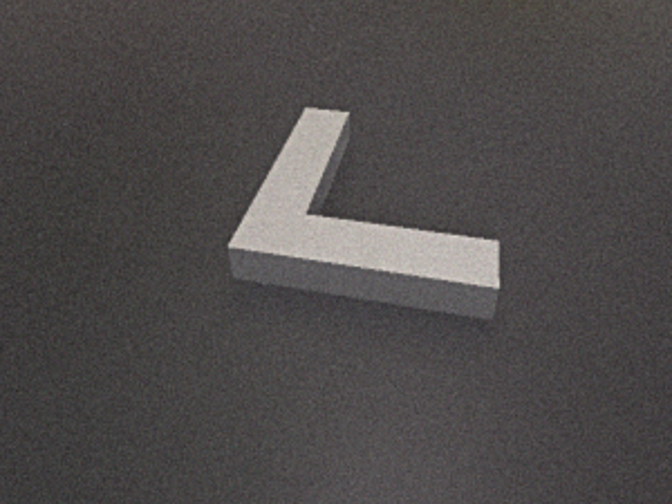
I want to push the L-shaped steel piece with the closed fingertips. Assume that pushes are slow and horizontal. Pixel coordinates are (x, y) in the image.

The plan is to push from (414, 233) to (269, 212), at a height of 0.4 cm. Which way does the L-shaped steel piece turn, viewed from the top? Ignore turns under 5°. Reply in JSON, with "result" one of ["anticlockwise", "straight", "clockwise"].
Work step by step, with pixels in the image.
In the image, it goes mostly left.
The center of mass is at (335, 214). Projected to the push's height, it's at (335, 221).
The push's line passes through the center of mass.
Pushing left, through the center of mass, slides it with almost no turn.
Answer: {"result": "straight"}
